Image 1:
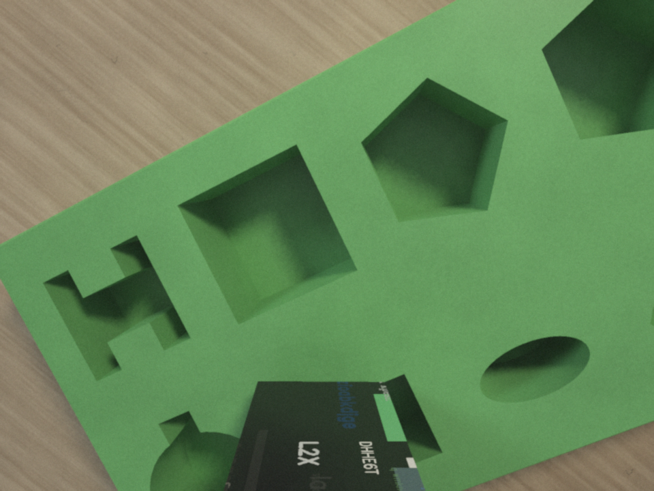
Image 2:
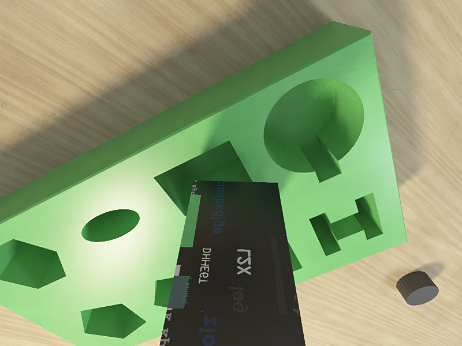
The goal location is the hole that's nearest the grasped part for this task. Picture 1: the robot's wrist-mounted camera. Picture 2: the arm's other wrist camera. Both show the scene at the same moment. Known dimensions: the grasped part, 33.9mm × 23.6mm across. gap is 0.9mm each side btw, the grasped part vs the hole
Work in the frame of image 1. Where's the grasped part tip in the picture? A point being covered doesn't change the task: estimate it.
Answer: (320, 422)
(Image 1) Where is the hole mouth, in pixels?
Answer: (365, 436)
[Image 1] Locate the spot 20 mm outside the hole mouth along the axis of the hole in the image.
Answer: (363, 479)
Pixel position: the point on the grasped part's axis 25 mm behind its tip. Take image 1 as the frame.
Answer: (321, 473)
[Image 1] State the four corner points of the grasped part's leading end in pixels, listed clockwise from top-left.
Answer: (260, 382), (381, 383), (379, 462), (260, 462)
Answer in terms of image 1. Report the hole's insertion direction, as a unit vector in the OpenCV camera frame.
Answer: [0.11, -0.15, 0.98]
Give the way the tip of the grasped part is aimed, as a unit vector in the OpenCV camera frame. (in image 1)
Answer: [-0.02, -0.09, 1.00]
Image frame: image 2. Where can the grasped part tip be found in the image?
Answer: (235, 202)
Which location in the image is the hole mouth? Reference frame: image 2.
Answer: (205, 181)
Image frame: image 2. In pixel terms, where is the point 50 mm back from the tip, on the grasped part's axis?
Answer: (232, 319)
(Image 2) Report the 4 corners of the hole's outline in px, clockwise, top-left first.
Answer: (153, 177), (229, 140), (254, 184), (185, 216)
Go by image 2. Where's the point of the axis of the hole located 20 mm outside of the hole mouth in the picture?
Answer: (207, 211)
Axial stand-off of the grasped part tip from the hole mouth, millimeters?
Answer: 6.8 mm
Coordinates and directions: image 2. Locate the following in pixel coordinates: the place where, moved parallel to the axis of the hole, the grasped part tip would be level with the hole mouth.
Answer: (233, 192)
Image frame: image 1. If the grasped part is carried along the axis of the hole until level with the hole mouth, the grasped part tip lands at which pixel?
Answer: (323, 410)
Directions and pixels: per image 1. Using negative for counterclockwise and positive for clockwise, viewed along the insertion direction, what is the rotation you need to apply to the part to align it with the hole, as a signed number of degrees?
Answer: -27°
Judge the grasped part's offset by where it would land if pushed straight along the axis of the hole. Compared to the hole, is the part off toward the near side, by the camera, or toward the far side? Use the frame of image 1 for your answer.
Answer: Toward the near side, 5.4 mm.
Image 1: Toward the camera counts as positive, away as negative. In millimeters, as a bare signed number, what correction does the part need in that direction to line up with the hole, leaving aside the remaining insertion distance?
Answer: -5.4
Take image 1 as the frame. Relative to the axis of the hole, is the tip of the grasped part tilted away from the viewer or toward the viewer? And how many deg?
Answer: away, 4°
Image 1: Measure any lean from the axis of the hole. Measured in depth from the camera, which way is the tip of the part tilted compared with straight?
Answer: Away from the camera
